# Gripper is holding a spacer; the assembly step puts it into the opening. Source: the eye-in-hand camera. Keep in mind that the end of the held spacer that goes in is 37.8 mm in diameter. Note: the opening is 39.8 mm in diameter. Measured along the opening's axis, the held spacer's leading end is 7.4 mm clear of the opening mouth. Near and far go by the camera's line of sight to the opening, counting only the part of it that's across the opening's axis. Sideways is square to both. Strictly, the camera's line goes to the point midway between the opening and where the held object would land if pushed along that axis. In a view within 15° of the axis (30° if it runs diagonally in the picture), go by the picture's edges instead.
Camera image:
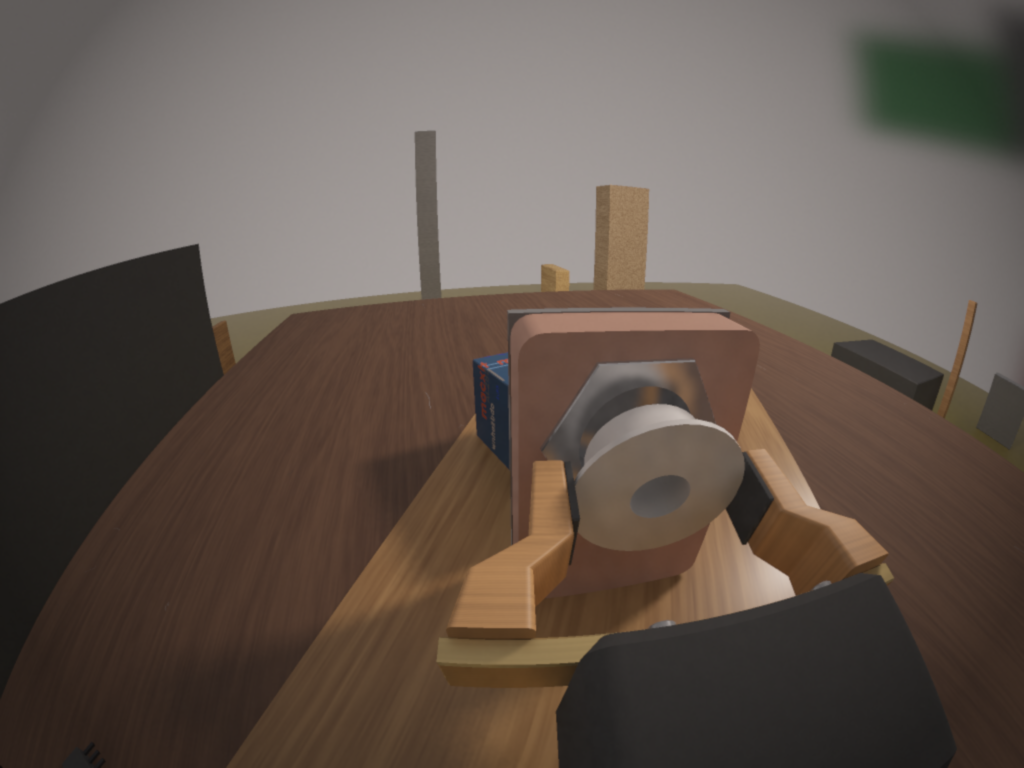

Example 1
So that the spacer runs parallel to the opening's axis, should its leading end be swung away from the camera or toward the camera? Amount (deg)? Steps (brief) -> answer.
If it were straight, the spacer would be seen about 43° from end-on
It's seen about 46° from end-on
Its tail end leans 46 - 43 = 3° away from the camera, so its leading end points toward the camera
Answer: 3° away
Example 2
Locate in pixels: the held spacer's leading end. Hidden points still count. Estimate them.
(644, 454)
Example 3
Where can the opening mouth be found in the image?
(638, 442)
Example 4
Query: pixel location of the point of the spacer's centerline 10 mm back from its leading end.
(653, 478)
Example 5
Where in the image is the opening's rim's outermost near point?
(609, 400)
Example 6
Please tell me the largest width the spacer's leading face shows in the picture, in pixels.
122
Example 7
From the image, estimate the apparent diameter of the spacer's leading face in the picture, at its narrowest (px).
85
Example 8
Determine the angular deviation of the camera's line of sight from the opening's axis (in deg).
41
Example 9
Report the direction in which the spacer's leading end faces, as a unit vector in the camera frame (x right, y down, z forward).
[-0.01, -0.52, 0.85]
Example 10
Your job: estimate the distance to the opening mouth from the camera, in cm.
13.1 cm
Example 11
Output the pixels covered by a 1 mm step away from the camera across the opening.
2.3
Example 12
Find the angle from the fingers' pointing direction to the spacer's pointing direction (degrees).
0
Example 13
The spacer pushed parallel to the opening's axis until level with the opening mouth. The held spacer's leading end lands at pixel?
(636, 442)
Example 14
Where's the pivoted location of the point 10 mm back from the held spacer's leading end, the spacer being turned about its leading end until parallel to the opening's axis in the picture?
(657, 474)
